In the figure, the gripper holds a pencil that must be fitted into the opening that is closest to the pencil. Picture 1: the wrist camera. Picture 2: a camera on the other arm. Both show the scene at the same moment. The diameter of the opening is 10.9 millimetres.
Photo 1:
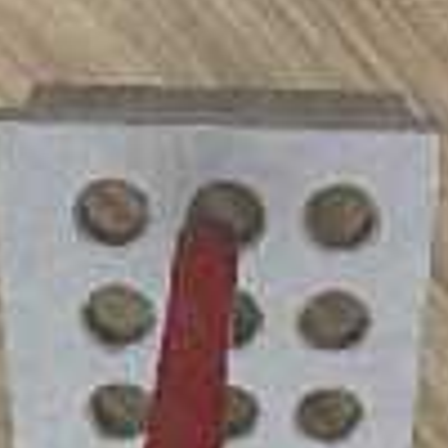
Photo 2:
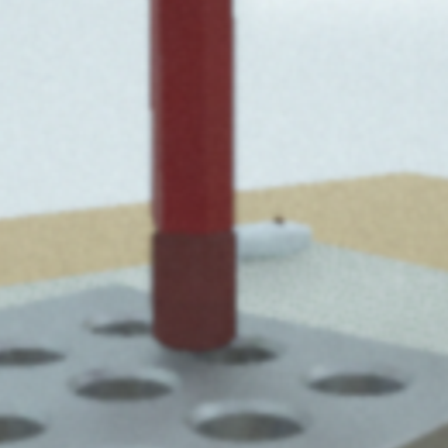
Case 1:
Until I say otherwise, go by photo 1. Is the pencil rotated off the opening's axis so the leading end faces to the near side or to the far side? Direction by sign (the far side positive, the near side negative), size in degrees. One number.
0
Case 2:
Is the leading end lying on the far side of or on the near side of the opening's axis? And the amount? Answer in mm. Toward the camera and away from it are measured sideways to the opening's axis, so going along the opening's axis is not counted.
far side, 4 mm
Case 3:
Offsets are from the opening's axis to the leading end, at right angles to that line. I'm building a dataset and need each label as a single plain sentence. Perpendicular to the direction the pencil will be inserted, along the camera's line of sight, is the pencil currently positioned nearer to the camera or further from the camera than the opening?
It is positioned further from the camera.
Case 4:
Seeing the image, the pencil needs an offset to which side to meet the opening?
The right
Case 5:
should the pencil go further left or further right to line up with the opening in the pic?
further right
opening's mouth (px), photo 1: [226, 220]
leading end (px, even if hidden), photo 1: [207, 244]
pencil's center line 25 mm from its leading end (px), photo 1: [200, 311]
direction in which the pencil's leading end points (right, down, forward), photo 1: [0.00, -0.55, 0.84]
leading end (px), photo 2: [194, 343]
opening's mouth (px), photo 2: [234, 349]
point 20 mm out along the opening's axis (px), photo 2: [234, 183]
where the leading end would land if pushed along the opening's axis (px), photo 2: [194, 351]
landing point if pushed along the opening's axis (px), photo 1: [207, 242]
